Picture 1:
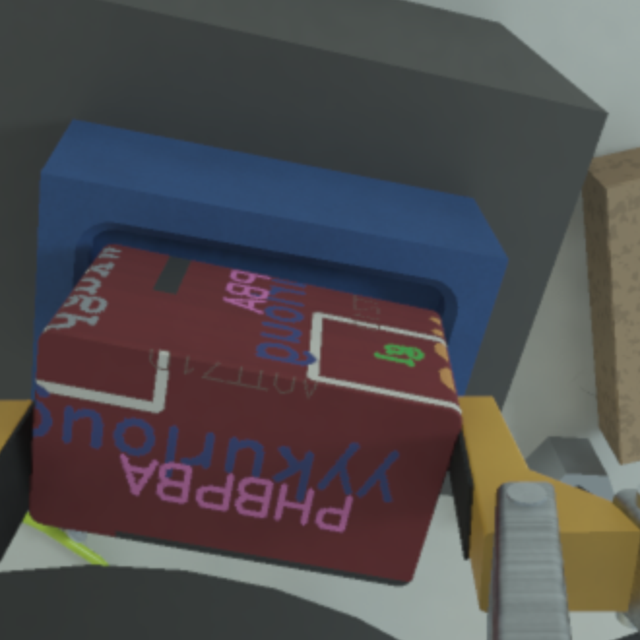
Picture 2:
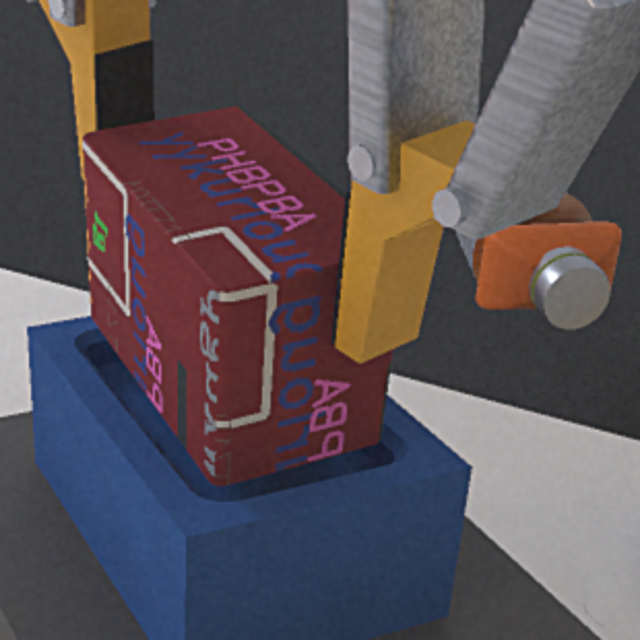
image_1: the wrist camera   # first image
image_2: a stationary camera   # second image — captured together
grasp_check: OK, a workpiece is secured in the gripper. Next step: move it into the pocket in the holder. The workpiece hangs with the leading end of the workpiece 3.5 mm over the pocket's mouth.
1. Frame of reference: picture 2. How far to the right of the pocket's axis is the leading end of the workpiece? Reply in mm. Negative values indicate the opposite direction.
-0.6
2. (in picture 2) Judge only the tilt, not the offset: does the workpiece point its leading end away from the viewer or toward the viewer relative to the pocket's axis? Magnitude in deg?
away, 6 degrees
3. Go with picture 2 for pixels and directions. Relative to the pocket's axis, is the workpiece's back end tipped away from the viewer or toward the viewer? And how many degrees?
toward, 6 degrees
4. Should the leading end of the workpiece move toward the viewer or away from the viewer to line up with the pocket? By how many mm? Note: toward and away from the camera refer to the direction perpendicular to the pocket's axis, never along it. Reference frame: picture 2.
away, 0.3 mm
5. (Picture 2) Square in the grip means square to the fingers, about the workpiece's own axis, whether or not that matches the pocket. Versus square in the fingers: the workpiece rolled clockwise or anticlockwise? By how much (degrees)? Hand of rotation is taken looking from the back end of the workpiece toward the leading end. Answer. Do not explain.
clockwise, 13 degrees
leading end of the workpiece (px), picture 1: [260, 361]
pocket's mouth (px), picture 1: [260, 355]
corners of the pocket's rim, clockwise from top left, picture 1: [88, 229], [452, 293], [402, 460], [75, 415]
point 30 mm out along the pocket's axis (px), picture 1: [261, 451]
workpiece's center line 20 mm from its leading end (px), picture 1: [250, 416]
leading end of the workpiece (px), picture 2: [226, 374]
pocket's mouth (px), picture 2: [229, 390]
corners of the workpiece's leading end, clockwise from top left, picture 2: [87, 313], [236, 280], [386, 442], [214, 490]
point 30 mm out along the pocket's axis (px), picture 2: [235, 229]
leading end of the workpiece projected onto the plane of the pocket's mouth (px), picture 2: [226, 391]
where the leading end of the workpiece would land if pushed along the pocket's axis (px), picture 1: [260, 352]
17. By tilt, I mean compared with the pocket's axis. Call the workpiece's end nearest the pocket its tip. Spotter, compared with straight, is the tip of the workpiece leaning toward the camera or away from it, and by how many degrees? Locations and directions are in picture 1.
Away from the camera, 4°
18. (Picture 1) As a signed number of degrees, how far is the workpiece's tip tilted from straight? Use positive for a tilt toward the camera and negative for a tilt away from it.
-4°
